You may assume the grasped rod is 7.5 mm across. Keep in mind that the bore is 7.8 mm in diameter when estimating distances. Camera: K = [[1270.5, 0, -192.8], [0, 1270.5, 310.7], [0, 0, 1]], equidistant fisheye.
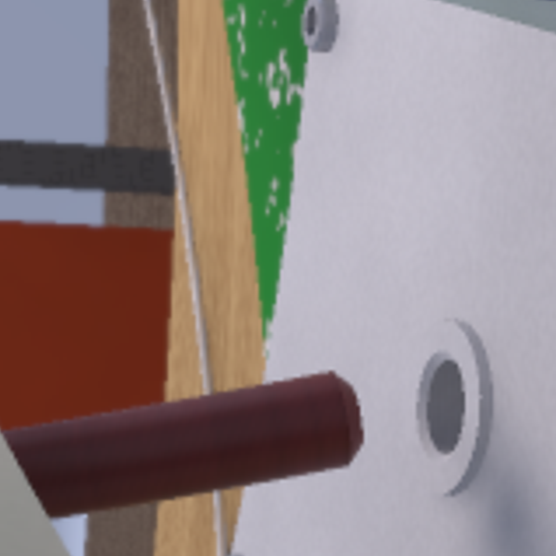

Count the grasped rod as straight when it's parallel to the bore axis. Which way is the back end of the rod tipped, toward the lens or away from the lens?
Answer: Away from the lens
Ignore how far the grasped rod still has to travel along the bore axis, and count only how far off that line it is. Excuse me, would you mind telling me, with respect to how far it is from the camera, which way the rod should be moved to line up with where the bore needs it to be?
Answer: Farther from the camera
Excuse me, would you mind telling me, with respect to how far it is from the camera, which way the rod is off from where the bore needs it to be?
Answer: Too near the camera
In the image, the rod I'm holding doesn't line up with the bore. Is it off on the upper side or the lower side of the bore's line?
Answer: lower
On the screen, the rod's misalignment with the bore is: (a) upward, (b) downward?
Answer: (b) downward
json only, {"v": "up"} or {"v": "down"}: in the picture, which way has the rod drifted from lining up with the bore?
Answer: {"v": "down"}
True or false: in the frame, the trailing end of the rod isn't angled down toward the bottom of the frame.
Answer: False
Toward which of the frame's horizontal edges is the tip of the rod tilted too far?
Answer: Toward the top edge
